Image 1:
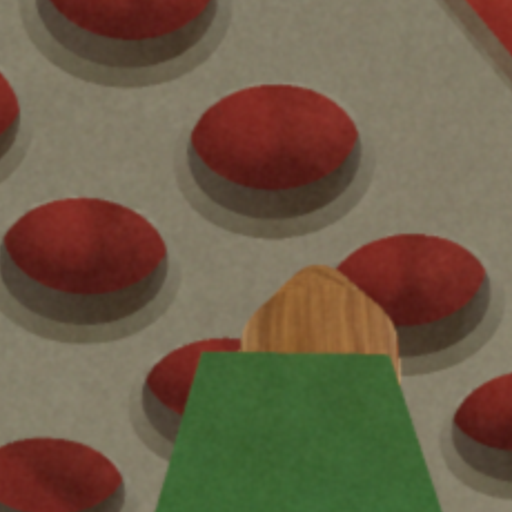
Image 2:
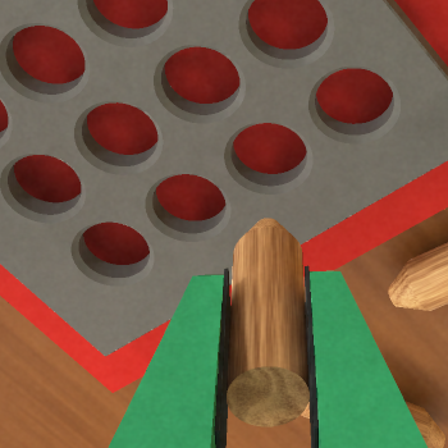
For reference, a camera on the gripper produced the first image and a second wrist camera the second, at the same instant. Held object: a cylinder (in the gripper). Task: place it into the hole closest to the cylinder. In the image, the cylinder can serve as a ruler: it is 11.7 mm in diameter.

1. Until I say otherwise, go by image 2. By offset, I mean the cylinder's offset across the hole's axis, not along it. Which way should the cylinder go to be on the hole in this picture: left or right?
left
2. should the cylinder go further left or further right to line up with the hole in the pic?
further left
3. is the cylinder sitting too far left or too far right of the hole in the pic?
too far right
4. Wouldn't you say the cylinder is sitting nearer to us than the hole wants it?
No
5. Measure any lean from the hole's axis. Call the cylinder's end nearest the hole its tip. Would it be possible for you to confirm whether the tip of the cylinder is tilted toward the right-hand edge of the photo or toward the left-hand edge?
It is tilted toward the left-hand edge.
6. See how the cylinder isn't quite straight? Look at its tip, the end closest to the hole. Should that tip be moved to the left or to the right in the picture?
Right
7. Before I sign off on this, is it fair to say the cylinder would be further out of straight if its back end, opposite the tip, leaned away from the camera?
No
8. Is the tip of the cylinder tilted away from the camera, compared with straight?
Yes
